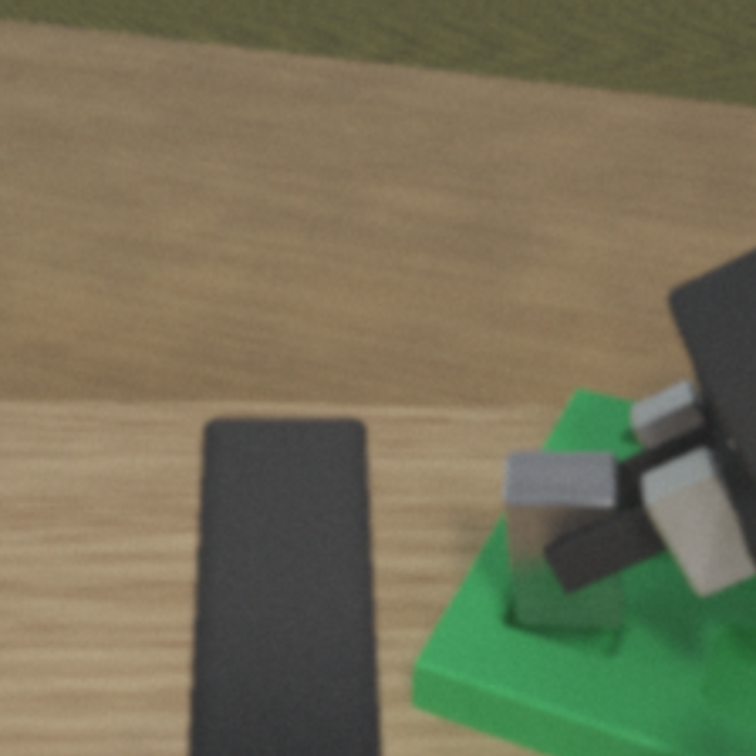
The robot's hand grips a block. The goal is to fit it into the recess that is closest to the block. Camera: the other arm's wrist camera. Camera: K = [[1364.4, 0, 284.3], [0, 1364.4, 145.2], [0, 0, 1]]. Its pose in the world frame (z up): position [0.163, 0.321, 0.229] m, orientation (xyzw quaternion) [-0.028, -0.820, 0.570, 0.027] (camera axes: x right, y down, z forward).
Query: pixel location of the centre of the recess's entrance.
(565, 612)
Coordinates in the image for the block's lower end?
(570, 599)
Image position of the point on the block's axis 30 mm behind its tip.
(562, 507)
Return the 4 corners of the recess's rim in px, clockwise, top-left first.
(522, 573), (631, 607), (611, 655), (498, 618)
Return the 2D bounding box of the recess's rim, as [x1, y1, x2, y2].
[498, 573, 631, 655]
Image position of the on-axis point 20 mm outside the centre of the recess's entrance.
(572, 542)
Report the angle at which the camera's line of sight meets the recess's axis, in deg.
51.8°
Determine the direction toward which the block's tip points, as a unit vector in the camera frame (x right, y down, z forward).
[0.16, 0.85, 0.50]
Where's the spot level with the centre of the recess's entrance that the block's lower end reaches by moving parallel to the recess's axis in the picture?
(567, 622)
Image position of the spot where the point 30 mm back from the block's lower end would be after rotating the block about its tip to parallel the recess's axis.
(581, 490)
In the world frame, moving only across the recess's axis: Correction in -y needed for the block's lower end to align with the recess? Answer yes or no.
yes
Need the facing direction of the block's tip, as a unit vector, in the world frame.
[-0.18, -0.16, -0.97]
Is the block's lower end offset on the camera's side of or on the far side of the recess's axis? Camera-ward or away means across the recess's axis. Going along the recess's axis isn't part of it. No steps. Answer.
camera's side
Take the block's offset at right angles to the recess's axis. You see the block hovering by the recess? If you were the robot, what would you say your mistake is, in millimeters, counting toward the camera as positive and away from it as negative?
+3 mm
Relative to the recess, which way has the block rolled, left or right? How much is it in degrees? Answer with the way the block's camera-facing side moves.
right, 15.4°
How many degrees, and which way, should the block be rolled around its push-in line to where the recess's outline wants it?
15.4° clockwise.
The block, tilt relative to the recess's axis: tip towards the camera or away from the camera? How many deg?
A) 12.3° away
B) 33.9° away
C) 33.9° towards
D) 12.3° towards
A
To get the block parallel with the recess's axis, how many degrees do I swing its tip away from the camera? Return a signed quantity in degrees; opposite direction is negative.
-12.3
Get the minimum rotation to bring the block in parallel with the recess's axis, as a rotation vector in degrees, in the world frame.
[9, -11, 0]
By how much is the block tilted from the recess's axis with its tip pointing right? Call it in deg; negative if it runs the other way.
6.9
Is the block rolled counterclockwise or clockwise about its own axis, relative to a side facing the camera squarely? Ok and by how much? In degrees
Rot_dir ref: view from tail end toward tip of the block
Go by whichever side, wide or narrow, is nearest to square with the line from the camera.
clockwise, 4.0°
